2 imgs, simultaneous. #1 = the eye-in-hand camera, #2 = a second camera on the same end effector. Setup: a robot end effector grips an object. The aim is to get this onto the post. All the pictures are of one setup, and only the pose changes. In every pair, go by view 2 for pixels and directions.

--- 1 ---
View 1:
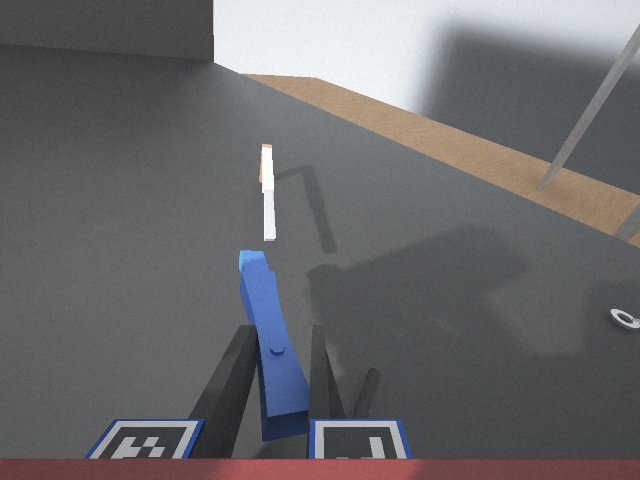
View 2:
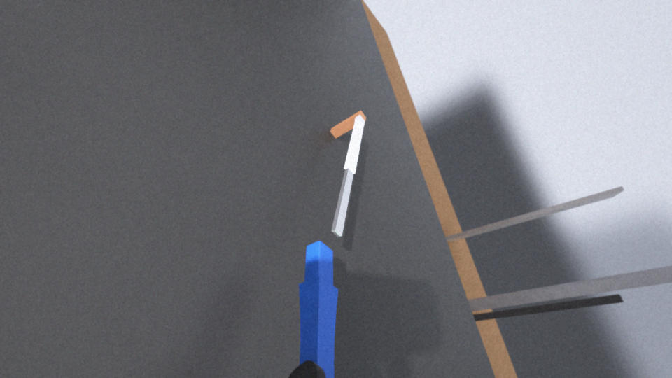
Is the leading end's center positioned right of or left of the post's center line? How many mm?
6.5 mm left

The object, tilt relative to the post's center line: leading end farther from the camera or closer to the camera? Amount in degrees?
1 degree closer

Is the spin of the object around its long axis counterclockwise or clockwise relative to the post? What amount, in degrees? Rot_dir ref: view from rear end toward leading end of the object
3 degrees clockwise

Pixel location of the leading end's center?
(319, 248)

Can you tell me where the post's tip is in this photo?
(336, 234)

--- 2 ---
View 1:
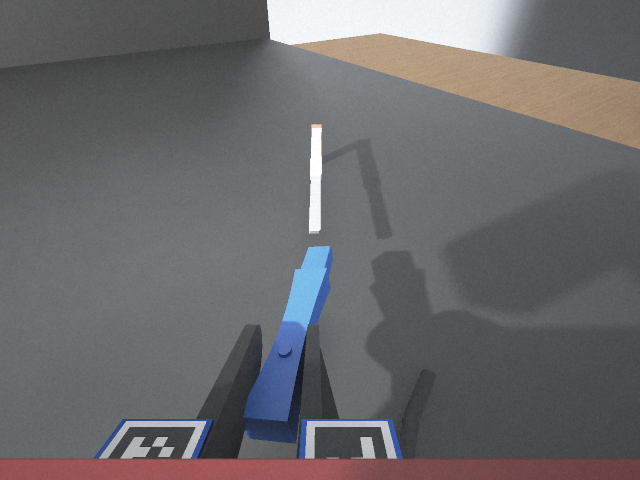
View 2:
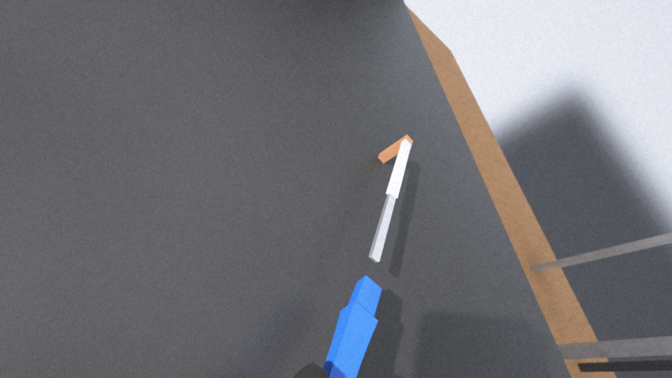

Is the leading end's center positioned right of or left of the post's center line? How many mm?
1.3 mm right

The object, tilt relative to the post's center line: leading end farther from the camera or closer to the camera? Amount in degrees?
13 degrees farther

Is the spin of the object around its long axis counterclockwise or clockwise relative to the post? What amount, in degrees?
11 degrees counterclockwise

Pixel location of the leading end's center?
(369, 285)

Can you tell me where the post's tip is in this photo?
(373, 260)

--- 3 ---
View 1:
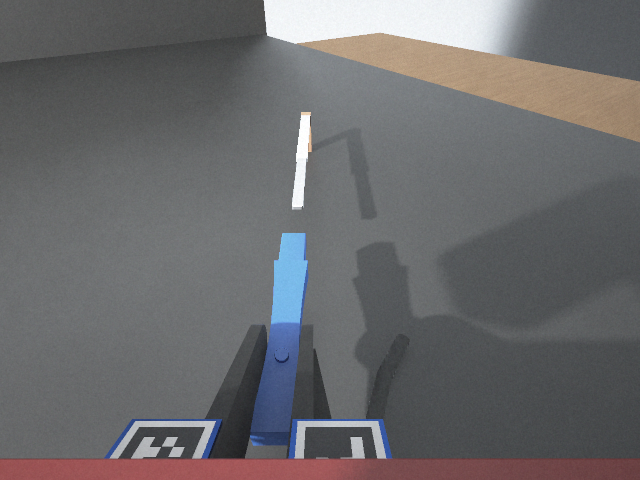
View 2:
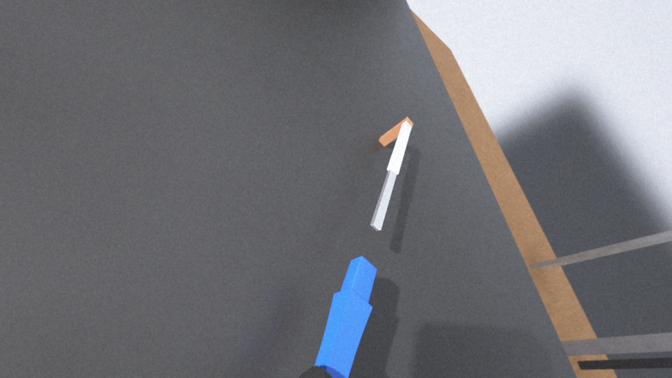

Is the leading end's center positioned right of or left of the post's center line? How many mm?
0.0 mm

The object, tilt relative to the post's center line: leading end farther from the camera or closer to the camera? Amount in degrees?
0 degrees

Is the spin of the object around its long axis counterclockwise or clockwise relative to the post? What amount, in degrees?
0 degrees

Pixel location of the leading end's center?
(364, 264)

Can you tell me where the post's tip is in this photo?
(375, 228)

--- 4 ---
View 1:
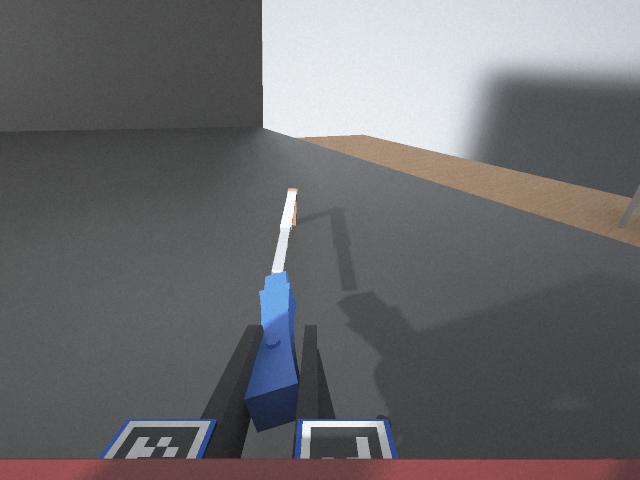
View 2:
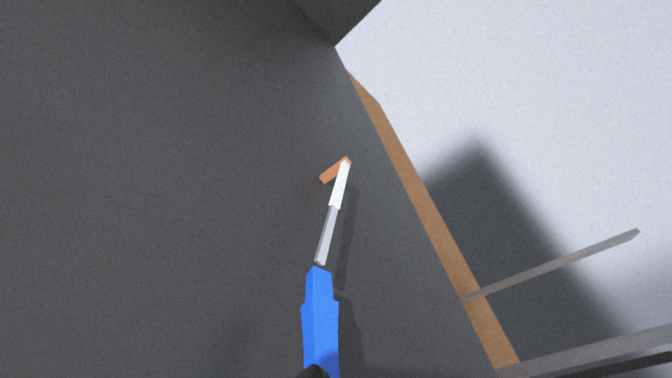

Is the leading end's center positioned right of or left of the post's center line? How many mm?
1.2 mm right

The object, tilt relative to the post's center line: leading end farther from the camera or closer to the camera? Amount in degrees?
6 degrees farther

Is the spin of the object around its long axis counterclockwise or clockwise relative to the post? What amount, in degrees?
18 degrees counterclockwise

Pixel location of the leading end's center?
(318, 274)

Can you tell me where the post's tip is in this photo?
(319, 263)

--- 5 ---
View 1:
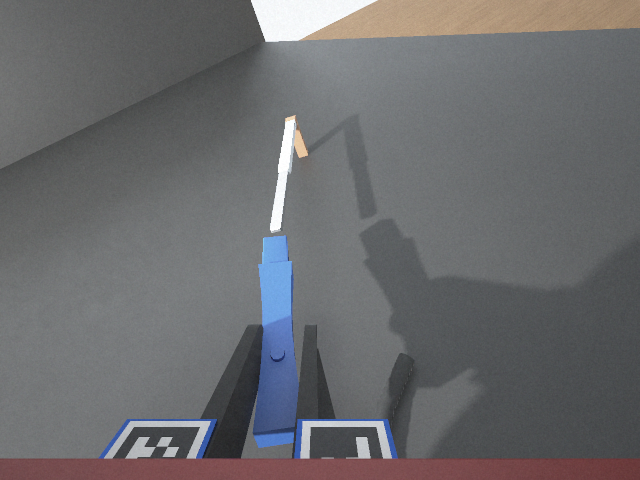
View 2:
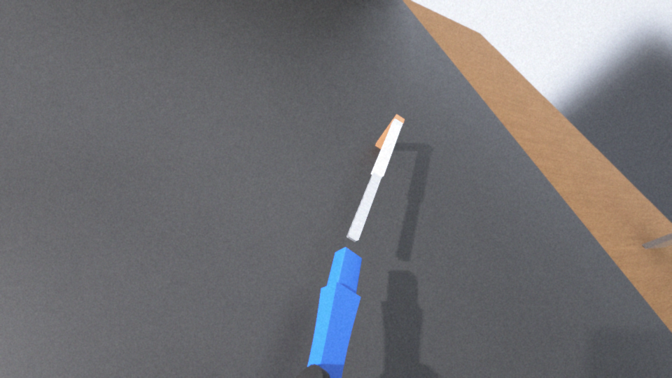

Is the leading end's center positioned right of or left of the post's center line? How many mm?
1.2 mm right

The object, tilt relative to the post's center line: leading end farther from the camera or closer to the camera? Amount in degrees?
0 degrees

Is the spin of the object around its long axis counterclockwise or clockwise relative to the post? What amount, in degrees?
16 degrees clockwise

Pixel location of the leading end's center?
(348, 255)

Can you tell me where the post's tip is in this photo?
(352, 239)
